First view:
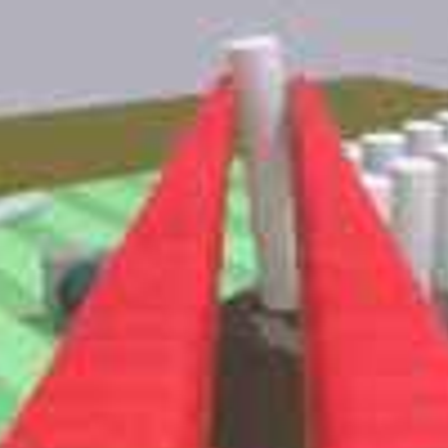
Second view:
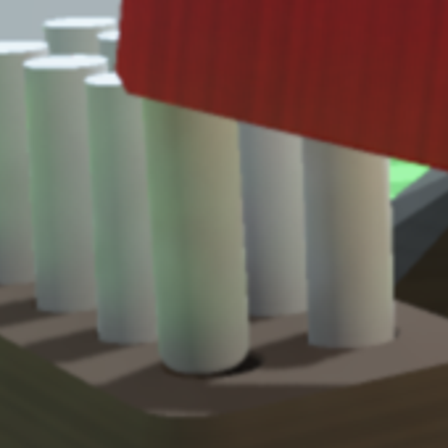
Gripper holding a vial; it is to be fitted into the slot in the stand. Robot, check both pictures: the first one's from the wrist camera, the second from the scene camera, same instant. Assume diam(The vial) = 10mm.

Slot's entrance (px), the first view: (285, 308)
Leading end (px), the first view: (285, 302)
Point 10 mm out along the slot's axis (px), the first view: (287, 262)
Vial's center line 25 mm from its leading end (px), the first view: (271, 189)
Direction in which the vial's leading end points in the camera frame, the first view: [0.12, 0.97, 0.21]
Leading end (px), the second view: (204, 355)
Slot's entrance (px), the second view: (213, 363)
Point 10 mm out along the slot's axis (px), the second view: (209, 276)
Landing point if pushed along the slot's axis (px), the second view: (205, 362)
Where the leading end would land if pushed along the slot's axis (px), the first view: (285, 306)
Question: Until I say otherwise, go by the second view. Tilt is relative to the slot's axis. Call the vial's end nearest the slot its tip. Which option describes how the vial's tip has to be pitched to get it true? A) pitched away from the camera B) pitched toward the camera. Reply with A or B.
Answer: B
